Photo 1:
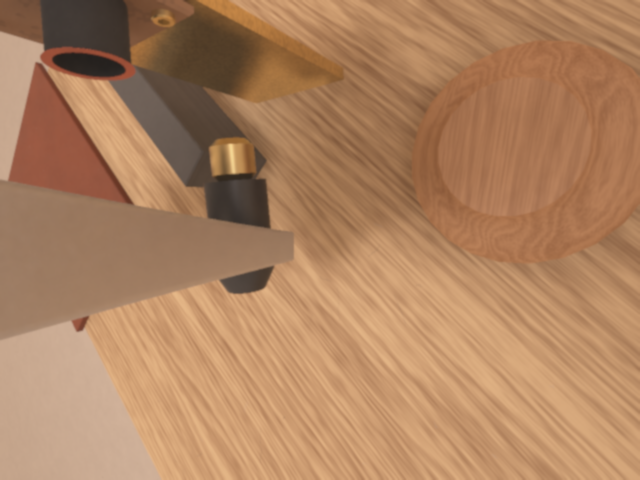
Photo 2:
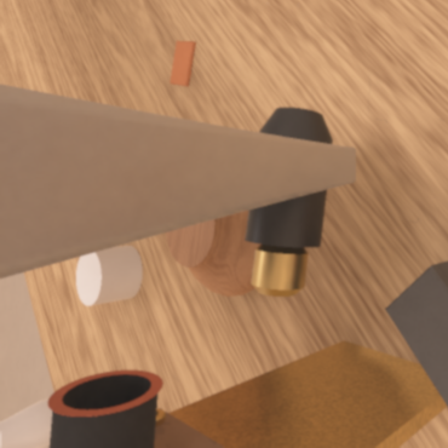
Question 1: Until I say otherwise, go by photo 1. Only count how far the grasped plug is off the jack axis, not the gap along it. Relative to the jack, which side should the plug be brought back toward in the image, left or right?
Left

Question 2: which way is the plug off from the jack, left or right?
right

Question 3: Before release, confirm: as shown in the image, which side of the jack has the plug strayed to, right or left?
Right

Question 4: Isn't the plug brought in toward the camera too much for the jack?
No

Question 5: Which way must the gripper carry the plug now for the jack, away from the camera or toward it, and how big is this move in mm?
Toward the camera, 25 mm.

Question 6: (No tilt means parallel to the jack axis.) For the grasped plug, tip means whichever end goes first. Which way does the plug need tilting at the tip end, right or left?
Right

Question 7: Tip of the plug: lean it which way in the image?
Right

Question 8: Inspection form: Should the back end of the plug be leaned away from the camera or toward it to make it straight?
The back end should be leaned 3° toward the camera.

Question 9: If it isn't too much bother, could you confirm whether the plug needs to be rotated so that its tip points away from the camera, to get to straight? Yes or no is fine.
Yes

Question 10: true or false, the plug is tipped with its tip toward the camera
true
